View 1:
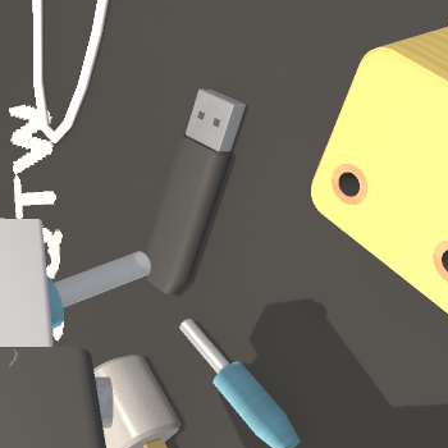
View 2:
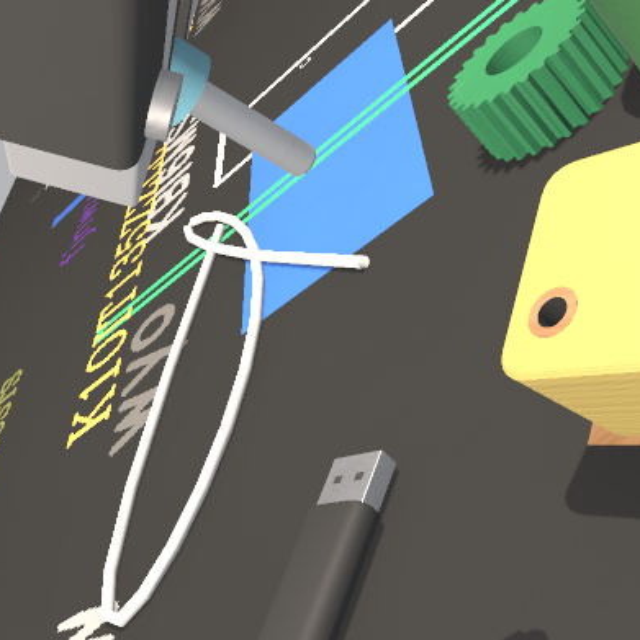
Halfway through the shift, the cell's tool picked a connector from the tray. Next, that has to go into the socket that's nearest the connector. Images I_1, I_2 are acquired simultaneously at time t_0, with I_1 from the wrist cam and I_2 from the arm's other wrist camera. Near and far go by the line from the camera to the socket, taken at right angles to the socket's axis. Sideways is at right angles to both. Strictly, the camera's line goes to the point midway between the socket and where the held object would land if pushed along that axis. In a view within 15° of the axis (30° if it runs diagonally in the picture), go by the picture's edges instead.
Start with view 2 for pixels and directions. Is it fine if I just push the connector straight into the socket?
Yes. It's lined up and straight, so slide it straight in.
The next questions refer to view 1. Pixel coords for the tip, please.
(145, 262)
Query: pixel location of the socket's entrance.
(349, 184)
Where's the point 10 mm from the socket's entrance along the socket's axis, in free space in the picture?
(308, 200)
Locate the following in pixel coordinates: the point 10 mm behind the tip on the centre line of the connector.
(92, 282)
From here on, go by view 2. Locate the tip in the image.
(307, 163)
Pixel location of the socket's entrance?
(552, 312)
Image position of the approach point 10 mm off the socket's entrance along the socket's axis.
(503, 283)
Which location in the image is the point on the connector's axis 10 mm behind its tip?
(242, 124)
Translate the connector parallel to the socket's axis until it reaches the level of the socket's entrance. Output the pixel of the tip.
(553, 310)
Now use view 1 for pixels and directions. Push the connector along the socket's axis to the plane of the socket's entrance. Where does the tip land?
(350, 183)
